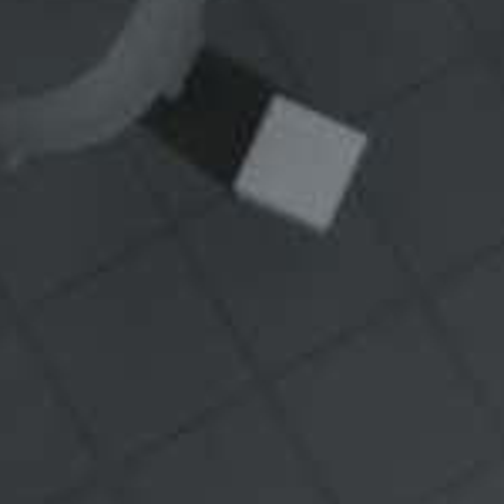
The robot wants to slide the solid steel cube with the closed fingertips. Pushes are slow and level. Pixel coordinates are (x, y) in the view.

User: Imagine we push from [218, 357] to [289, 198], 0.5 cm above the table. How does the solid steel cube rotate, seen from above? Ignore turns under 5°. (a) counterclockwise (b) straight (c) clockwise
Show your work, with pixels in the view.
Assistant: In the view, it goes mostly up.
The center of mass is at [300, 167].
The push's line passes through the center of mass.
Pushing up, through the center of mass, slides it with almost no turn.
Answer: b
